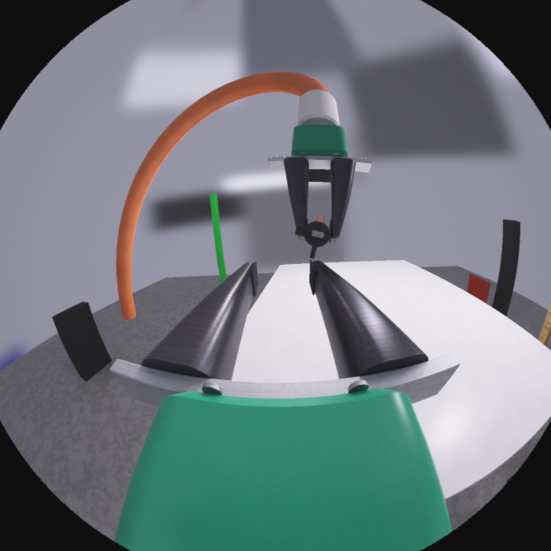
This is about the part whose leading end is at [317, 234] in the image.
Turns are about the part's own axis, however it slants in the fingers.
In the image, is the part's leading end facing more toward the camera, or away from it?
Toward
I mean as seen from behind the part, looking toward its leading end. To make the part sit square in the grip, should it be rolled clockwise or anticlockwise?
Clockwise
